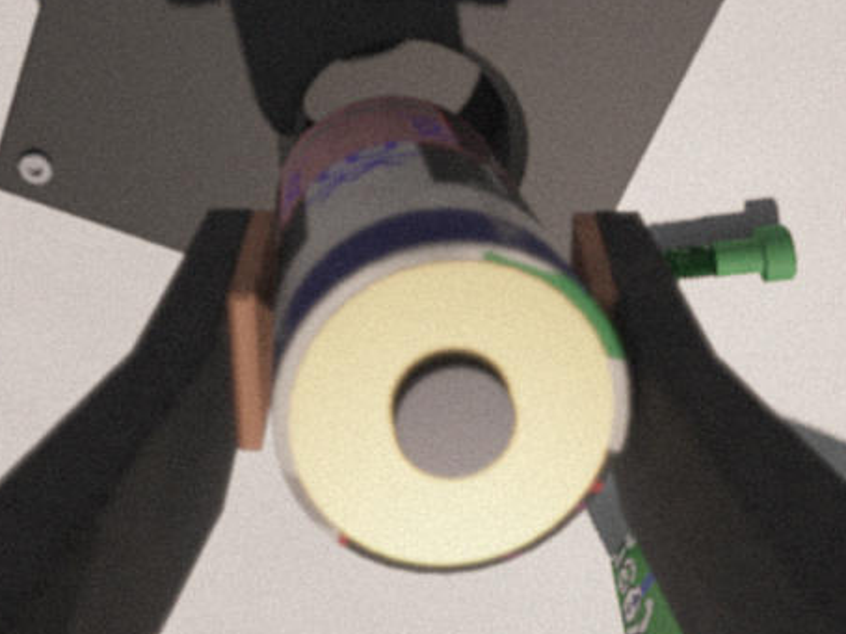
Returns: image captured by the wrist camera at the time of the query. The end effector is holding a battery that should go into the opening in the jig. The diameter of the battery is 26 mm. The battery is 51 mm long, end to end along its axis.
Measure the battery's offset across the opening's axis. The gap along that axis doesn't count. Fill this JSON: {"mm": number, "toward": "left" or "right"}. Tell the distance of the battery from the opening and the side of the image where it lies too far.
{"mm": 1.1, "toward": "left"}
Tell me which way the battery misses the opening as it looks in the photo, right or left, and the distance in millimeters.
Left, 1.1 millimeters
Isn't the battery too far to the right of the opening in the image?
No
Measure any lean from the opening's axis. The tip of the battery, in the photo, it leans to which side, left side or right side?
left
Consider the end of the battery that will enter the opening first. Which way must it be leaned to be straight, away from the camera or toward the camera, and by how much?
Toward the camera, 10°
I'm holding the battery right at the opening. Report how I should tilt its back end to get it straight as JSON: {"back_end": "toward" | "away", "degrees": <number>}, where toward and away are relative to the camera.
{"back_end": "away", "degrees": 10}
